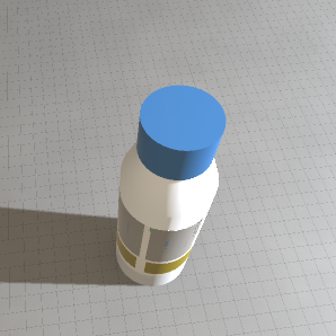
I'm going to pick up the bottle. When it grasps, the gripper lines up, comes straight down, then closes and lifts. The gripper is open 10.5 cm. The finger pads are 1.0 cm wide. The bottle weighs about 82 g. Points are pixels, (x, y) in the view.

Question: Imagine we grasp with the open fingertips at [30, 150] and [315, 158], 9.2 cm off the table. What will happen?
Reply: It's held firmly, and lifts cleanly.
